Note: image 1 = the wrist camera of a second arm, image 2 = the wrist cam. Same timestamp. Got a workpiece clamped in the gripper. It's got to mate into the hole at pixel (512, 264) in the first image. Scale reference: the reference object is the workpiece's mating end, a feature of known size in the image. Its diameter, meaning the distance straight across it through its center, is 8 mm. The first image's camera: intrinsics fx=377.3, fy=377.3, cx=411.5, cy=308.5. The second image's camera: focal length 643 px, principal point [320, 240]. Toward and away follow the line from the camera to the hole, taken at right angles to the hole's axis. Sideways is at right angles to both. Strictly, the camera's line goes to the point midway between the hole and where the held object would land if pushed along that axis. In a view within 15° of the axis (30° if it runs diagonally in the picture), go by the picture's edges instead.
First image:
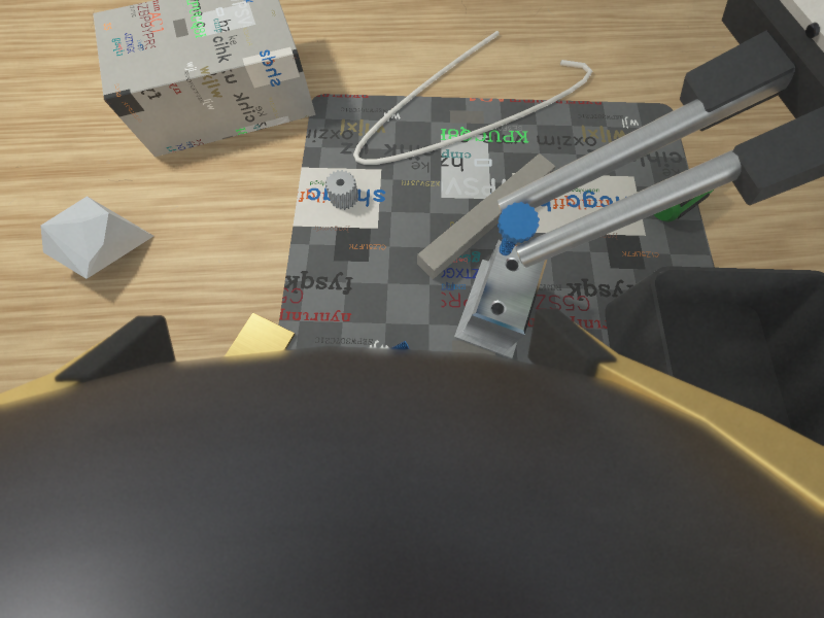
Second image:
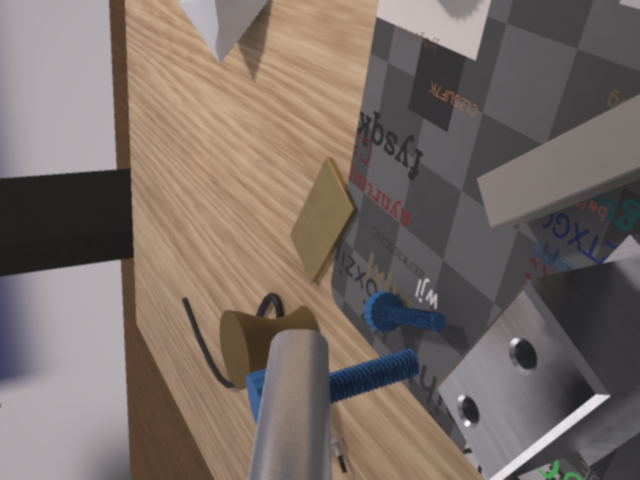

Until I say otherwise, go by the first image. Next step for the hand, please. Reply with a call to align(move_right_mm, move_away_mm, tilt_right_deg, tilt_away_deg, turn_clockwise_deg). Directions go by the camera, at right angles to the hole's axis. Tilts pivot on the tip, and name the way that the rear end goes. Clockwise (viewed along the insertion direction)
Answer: align(8.5, 9.5, 0, 11, 0)
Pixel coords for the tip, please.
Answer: [505, 249]
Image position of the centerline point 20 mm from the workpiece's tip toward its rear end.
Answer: [510, 238]
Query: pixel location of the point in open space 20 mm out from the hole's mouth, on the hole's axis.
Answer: [521, 250]
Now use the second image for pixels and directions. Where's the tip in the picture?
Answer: [412, 361]
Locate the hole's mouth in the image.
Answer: [522, 355]
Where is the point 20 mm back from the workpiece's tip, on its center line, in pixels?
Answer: [345, 383]
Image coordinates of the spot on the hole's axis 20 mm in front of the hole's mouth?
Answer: [466, 372]
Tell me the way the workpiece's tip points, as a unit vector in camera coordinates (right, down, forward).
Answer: [0.93, -0.22, 0.31]
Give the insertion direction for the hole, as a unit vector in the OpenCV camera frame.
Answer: [0.87, -0.13, 0.47]
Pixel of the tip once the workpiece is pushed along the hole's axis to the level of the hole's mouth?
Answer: [489, 341]
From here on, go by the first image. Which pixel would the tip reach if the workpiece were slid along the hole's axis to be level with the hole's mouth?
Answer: [495, 269]
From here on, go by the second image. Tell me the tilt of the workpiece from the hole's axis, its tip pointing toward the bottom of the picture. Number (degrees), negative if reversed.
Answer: -2
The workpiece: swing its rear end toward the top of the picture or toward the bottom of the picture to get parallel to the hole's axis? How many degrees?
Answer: 2 deg up
